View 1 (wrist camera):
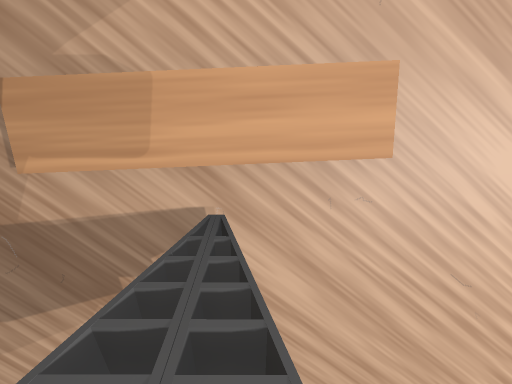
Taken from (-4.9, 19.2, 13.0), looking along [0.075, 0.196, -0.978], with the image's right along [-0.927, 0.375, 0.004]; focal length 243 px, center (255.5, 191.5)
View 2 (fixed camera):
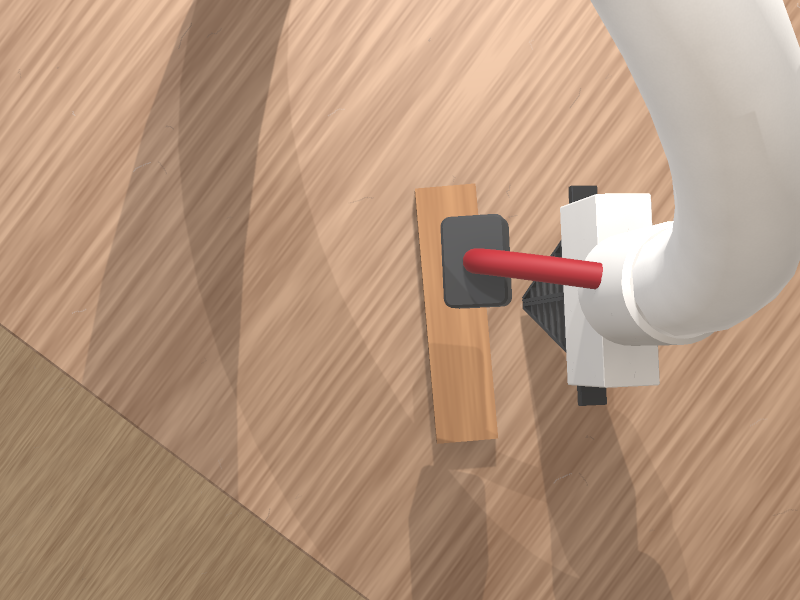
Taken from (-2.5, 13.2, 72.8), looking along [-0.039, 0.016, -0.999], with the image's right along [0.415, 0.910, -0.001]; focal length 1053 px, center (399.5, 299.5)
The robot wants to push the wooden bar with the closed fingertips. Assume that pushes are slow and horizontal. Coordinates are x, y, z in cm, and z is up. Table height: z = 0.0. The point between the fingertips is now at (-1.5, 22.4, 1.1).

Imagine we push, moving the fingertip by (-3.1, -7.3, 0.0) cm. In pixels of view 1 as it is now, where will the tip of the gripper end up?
(214, 55)

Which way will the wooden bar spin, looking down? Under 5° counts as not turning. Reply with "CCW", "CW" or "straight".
CCW
